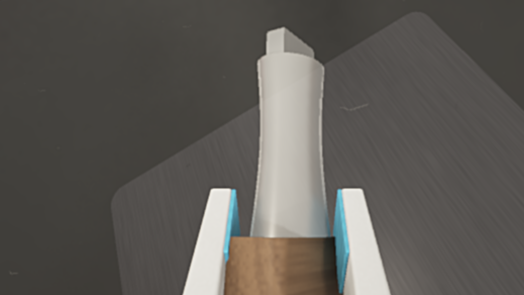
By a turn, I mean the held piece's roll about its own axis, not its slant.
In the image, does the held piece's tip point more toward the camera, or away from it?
away

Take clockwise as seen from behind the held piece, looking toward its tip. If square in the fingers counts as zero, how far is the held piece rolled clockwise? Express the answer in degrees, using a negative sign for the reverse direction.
-31

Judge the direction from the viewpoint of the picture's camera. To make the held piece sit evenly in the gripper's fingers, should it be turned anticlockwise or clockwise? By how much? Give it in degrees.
clockwise, 31 deg

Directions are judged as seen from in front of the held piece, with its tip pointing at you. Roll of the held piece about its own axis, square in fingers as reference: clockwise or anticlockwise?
clockwise

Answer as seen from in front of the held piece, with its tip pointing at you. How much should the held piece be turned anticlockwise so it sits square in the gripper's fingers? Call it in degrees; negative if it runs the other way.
31
